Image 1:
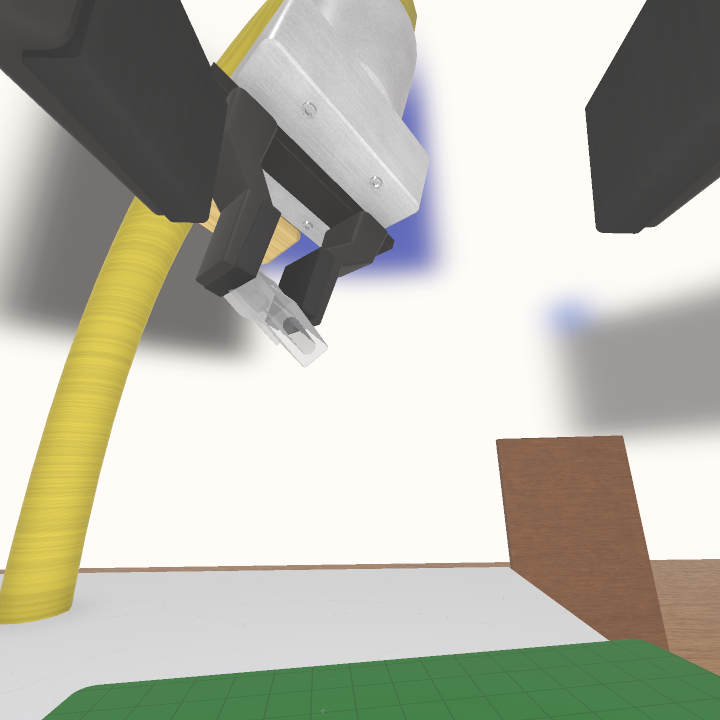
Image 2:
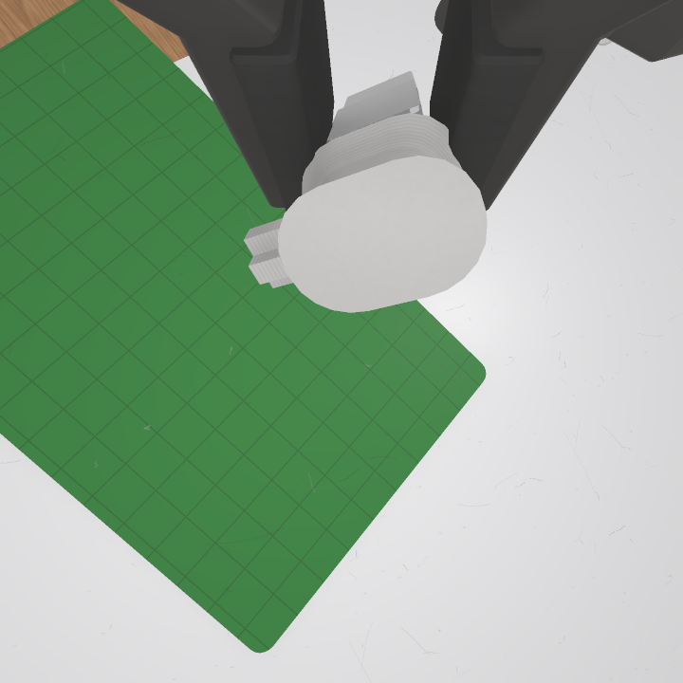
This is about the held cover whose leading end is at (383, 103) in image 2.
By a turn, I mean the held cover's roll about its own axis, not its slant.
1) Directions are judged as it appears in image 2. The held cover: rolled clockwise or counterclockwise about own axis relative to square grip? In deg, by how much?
counterclockwise, 19°
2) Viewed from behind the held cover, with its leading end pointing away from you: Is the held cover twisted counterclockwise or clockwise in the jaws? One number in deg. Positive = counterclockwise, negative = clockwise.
19
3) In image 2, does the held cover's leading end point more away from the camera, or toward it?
away
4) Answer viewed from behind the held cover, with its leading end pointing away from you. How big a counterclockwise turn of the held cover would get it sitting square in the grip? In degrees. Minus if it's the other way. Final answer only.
-19
